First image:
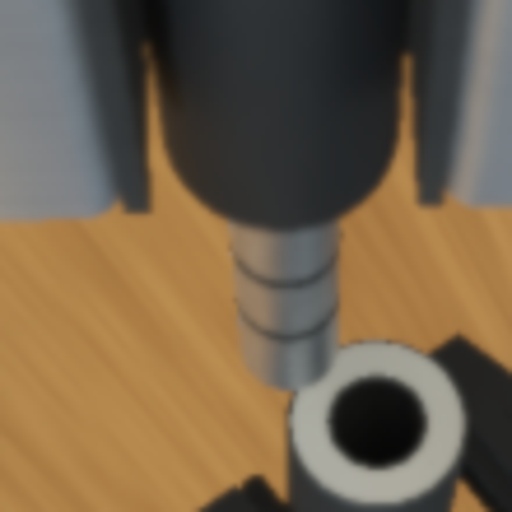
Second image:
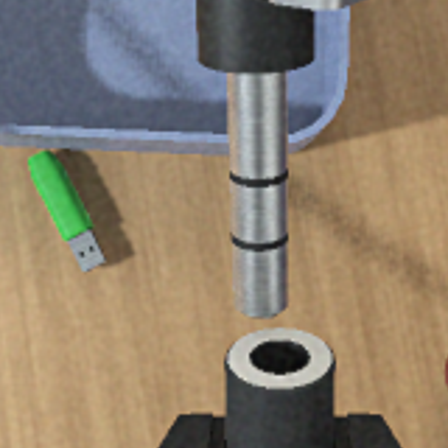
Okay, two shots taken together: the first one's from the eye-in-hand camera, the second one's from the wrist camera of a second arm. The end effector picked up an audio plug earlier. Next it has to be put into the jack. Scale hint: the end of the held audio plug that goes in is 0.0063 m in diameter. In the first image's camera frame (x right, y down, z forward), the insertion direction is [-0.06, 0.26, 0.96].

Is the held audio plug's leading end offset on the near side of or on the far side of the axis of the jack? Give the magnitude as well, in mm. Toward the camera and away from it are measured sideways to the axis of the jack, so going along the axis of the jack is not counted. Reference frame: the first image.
4.0 mm to the far side

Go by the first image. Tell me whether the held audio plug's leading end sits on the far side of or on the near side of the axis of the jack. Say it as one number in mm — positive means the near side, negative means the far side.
-4.0

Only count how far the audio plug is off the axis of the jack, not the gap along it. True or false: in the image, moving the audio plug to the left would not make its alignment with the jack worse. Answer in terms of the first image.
False

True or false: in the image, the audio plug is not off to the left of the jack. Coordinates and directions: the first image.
False

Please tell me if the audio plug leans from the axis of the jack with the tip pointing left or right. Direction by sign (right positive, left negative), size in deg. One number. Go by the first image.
1

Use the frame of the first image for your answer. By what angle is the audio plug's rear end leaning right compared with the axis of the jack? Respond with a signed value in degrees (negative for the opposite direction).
-1
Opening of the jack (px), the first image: x=377, y=422
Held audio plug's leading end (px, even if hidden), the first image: x=289, y=350
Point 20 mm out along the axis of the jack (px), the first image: x=390, y=294
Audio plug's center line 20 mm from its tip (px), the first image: x=284, y=210
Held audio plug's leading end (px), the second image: x=261, y=309
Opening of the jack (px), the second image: x=280, y=356
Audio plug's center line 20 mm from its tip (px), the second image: x=258, y=145
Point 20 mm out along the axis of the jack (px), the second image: x=280, y=187
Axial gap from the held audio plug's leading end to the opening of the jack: 1.7 mm
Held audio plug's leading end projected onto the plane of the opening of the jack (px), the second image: x=261, y=322
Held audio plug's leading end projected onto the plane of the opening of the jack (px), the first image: x=289, y=361

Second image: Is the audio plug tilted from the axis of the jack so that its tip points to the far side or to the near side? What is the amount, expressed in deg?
0°
